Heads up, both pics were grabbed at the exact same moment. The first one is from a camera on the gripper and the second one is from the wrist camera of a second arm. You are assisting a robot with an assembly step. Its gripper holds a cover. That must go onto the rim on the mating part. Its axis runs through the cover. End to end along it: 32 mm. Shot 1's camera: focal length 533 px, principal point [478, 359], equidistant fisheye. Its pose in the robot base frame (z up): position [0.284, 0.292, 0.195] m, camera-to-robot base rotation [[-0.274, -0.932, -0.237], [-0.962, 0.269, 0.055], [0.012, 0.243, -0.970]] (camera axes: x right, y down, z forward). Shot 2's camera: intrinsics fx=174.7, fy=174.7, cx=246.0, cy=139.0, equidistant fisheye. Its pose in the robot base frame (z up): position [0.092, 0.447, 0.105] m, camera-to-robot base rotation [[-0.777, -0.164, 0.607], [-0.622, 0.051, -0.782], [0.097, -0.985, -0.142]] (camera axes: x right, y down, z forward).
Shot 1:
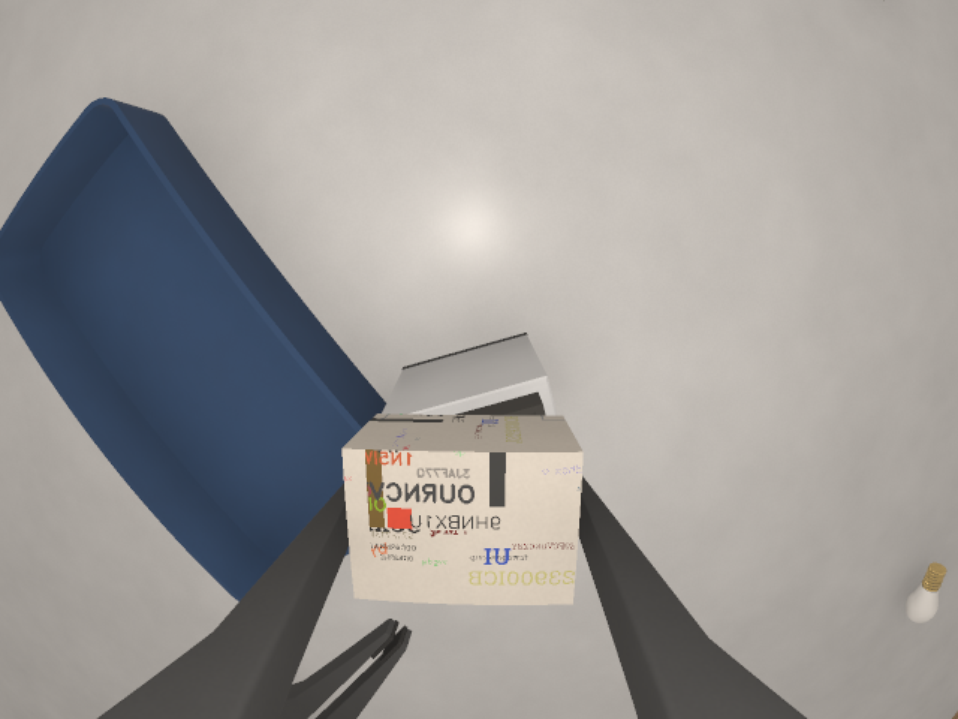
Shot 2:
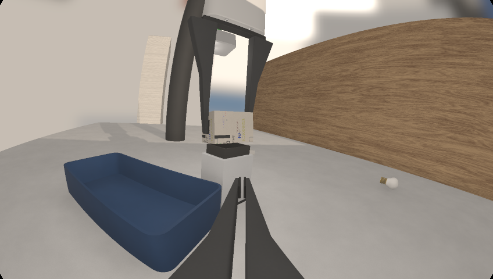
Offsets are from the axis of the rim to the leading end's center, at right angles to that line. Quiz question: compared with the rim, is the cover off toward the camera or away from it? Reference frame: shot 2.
Toward it

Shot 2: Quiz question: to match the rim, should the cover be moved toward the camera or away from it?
Away from it

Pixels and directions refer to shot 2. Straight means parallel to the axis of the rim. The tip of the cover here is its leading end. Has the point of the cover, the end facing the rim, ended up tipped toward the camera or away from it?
Toward the camera

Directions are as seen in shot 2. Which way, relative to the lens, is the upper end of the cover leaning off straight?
Away from the lens

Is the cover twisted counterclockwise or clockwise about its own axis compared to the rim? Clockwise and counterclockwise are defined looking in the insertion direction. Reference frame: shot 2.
clockwise
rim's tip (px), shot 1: [479, 474]
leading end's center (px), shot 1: [469, 479]
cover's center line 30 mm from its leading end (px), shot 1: [462, 528]
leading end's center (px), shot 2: [227, 141]
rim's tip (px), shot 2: [229, 144]
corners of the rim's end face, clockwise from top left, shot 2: [206, 143], [232, 141], [250, 145], [224, 149]
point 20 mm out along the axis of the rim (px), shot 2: [230, 127]
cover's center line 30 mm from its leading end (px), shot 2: [226, 114]
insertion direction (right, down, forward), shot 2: [-0.10, 0.99, 0.14]
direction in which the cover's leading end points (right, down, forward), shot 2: [0.01, 1.00, 0.06]
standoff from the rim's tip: 3.3 mm
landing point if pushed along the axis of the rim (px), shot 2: [226, 144]
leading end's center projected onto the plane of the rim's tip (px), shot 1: [469, 474]

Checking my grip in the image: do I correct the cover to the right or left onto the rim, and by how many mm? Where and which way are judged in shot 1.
Right, 2.7 mm
